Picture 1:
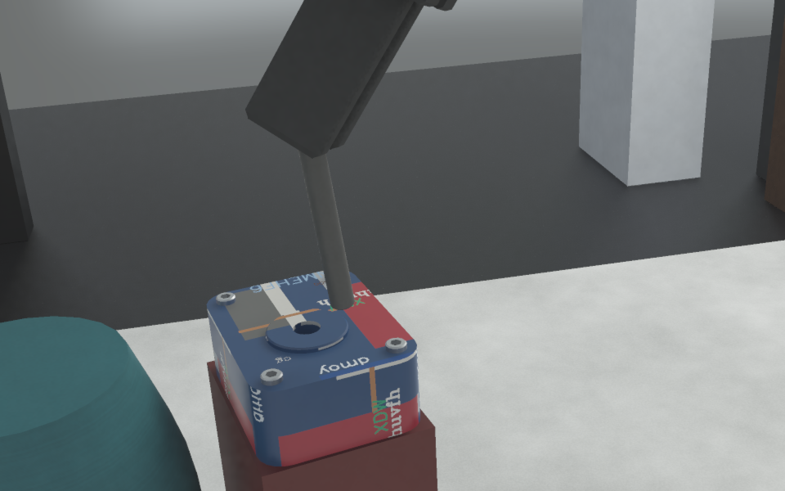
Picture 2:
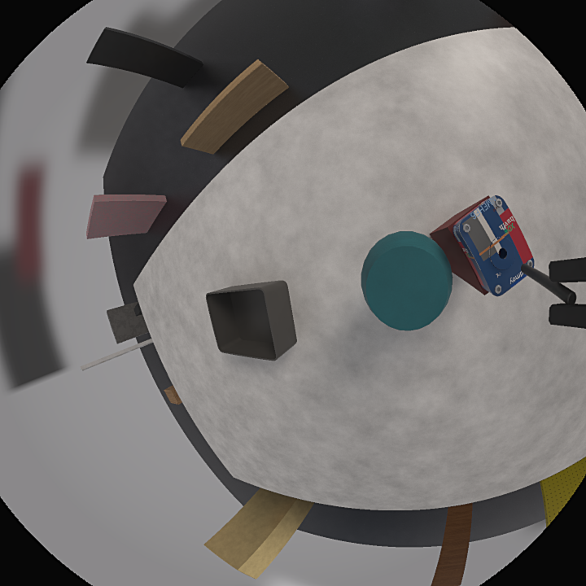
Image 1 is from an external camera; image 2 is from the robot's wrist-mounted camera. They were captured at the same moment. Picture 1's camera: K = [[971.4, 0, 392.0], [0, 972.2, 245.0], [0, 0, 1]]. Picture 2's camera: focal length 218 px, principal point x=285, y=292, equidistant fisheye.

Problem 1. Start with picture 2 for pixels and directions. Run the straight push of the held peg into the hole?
No. Swing the held peg's back end 6° toward the top of the picture and 4° further from the camera, pivoting on its leading end. Move the held peg 6.0 mm toward the top of the picture and 12.5 mm nearer to the camera. Then guide it straight in.
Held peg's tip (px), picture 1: x=343, y=304
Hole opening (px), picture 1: x=306, y=327
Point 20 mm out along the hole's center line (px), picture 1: x=299, y=254
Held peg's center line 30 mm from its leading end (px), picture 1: x=319, y=190
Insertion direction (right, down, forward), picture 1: [0.05, 0.91, 0.41]
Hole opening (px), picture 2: x=502, y=253
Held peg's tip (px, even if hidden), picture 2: x=524, y=268
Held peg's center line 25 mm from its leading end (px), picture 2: x=541, y=278
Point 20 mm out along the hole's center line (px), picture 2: x=516, y=255
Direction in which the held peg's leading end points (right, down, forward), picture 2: [0.57, -0.30, 0.77]
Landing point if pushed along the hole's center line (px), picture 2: x=516, y=266
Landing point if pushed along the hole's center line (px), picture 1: x=346, y=344
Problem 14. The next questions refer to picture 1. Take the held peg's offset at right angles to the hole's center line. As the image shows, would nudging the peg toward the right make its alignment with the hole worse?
Yes
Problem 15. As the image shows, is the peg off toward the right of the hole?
Yes
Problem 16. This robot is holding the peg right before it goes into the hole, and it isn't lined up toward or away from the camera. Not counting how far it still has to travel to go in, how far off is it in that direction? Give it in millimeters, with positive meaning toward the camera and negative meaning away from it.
+10.4 mm
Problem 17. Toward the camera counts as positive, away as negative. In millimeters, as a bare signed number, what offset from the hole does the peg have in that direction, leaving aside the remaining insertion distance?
10.4
